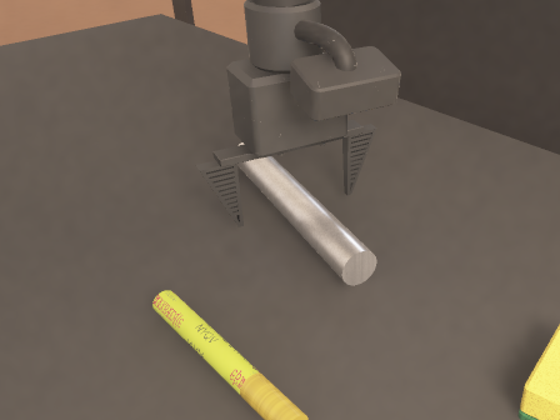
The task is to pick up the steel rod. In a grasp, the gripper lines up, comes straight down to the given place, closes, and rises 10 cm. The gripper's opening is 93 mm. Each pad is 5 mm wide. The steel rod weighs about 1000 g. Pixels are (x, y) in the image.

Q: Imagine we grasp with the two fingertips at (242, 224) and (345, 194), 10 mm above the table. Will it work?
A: Yes
